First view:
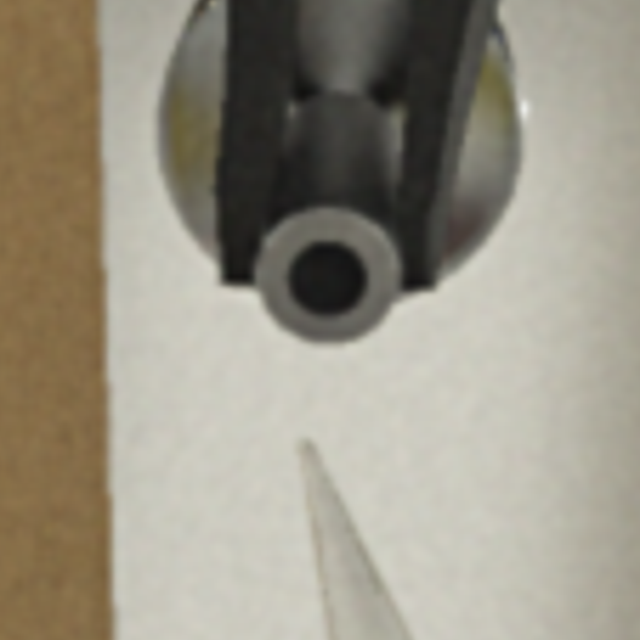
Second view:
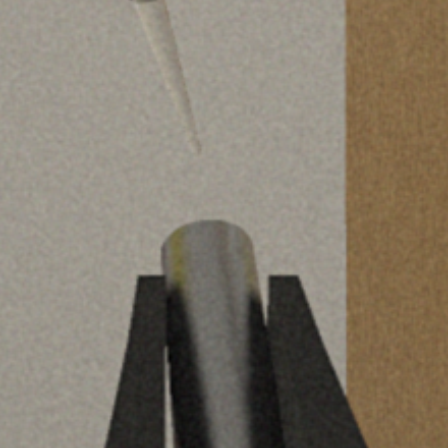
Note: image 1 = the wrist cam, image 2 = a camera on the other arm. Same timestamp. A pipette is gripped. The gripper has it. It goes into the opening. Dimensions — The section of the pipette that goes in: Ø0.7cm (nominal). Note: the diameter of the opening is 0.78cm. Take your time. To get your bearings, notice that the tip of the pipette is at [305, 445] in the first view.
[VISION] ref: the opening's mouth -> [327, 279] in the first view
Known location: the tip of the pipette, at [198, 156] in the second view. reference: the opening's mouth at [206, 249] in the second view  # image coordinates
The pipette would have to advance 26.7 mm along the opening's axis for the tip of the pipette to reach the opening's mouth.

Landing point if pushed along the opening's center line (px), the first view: [314, 350]
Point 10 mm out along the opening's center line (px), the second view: [200, 199]
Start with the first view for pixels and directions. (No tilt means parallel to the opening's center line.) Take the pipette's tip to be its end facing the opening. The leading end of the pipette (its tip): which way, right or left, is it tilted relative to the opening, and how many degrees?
Left, 8°
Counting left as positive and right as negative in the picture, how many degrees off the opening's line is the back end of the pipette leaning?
-8°
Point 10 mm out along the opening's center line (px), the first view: [325, 309]
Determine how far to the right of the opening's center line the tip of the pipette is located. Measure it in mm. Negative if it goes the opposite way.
-0.6
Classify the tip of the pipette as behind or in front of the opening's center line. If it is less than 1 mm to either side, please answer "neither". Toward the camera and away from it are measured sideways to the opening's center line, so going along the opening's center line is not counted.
Behind
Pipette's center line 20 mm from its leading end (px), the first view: [332, 528]
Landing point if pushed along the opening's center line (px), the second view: [213, 280]
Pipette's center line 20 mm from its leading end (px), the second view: [176, 84]
